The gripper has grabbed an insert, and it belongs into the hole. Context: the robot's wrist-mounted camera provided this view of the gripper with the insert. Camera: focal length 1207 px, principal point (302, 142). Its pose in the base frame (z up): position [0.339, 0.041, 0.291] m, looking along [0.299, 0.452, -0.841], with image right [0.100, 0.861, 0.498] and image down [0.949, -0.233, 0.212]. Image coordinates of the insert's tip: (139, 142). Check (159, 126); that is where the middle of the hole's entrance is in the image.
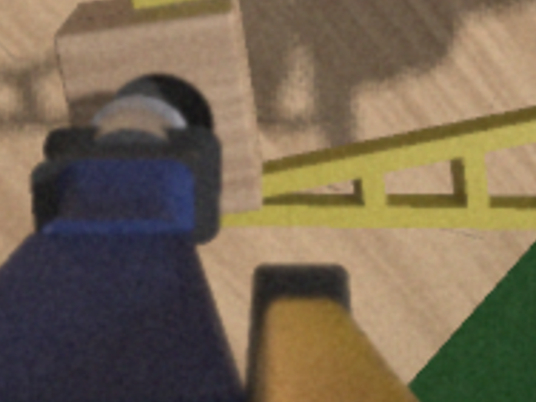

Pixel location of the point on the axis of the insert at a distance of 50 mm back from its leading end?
(92, 363)

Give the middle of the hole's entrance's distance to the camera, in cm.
15.4 cm

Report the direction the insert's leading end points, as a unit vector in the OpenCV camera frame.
[-0.05, -0.37, 0.93]

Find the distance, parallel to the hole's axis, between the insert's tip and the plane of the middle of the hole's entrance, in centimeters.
0.45 cm

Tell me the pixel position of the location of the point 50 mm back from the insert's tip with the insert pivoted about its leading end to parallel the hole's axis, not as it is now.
(80, 320)

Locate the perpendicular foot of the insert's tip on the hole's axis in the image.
(156, 136)

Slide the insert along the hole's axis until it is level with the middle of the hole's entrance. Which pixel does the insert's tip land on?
(142, 131)

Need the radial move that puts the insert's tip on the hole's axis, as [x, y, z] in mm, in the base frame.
[-0.5, 1.9, 1.0]

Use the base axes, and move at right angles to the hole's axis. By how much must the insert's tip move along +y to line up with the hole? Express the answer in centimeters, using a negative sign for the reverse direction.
0.19

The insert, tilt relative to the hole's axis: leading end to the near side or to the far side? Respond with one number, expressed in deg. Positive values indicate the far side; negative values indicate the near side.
-4

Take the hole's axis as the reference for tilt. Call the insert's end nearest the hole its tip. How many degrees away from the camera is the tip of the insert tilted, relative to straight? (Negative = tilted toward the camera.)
-4°

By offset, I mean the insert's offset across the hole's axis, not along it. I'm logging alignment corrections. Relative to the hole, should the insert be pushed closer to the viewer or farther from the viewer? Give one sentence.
It should be pushed closer to the viewer.

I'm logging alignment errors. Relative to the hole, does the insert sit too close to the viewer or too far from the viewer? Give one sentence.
It sits too far from the viewer.

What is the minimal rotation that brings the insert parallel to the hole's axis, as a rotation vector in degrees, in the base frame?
[0, -4, -2]

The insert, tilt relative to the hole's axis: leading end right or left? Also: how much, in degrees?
Left, 2°

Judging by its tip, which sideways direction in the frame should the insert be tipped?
Right

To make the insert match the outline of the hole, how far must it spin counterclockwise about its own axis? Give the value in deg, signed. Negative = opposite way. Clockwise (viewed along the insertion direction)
8

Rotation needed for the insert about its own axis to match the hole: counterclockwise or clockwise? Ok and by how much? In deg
Counterclockwise, 8°
